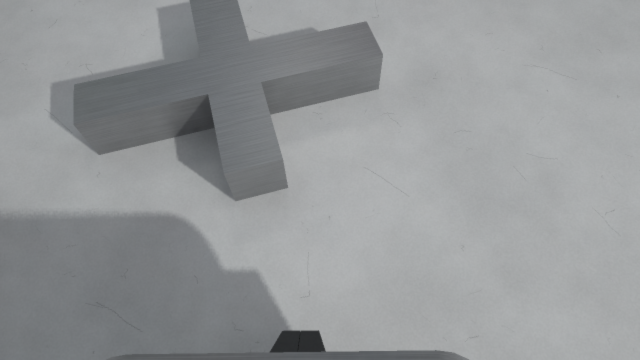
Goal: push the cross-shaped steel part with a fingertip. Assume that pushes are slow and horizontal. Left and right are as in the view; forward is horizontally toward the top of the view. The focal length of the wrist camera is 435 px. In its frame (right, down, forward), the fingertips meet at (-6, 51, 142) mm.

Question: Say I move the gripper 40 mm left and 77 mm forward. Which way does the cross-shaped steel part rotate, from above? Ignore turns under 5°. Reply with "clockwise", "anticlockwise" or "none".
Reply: clockwise

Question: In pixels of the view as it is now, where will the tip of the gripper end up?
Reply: (208, 143)

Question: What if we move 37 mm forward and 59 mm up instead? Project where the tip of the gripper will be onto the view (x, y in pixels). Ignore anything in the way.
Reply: (288, 137)

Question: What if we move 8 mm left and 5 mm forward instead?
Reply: (278, 320)
